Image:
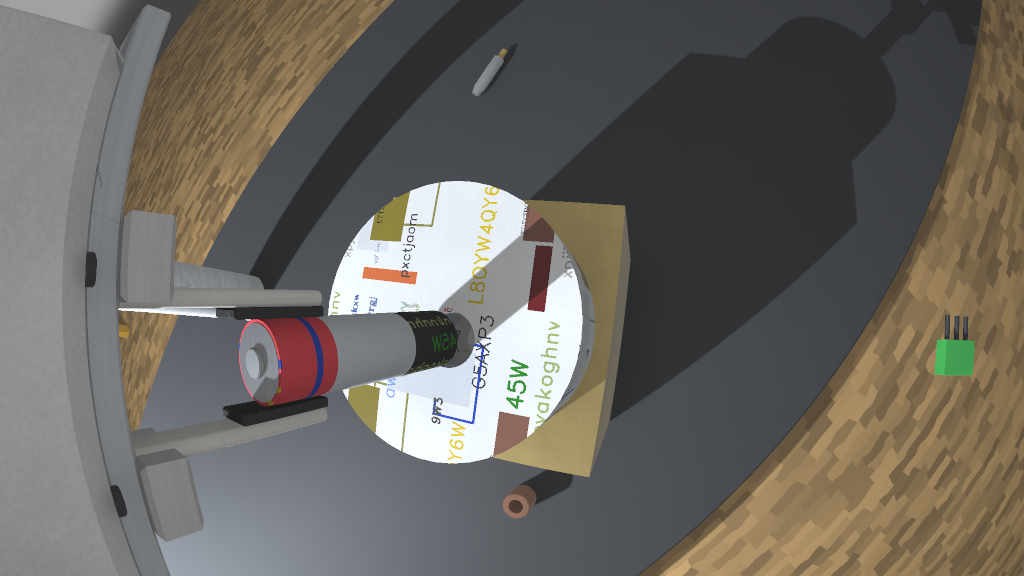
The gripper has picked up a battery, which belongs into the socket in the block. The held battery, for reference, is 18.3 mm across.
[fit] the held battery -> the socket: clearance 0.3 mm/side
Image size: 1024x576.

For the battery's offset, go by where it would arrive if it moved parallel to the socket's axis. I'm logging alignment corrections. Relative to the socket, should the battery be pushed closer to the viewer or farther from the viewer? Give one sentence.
It should be pushed closer to the viewer.

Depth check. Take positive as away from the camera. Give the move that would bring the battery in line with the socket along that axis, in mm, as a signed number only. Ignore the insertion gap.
-2.9

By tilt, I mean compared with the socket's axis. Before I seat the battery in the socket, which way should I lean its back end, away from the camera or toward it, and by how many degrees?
Toward the camera, by 7.2 degrees.

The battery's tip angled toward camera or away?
toward

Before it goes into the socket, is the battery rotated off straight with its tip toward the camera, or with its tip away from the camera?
It's rotated with its tip toward the camera.

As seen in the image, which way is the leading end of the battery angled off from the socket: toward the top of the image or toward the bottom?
top

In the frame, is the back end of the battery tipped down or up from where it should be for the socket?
down

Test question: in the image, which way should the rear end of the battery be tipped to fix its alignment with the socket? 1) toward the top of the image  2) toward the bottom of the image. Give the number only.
1
